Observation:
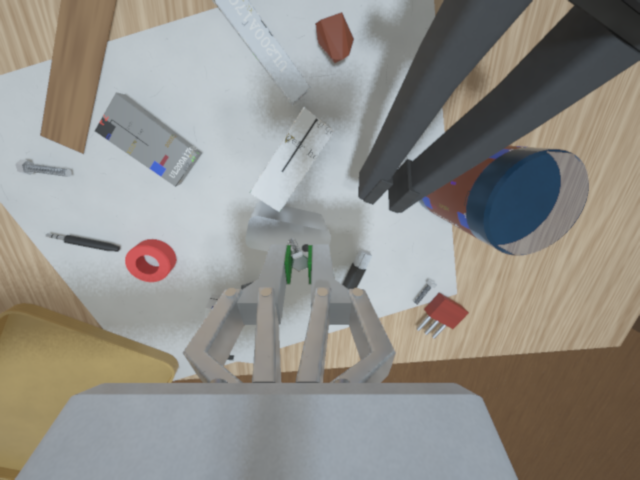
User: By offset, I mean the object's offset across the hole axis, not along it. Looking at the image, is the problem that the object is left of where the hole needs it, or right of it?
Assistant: It's left of it.
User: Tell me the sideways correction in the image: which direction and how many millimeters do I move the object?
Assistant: Right, 9.2 mm
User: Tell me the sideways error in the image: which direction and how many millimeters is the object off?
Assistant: Left, 9.2 mm
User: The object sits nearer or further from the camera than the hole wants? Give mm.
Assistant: Nearer, 14.9 mm.
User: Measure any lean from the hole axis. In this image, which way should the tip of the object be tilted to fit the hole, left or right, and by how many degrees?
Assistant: Right, 8 degrees
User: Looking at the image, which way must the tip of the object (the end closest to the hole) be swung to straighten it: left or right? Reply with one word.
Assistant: right
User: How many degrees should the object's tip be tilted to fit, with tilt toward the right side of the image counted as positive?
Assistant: 8°
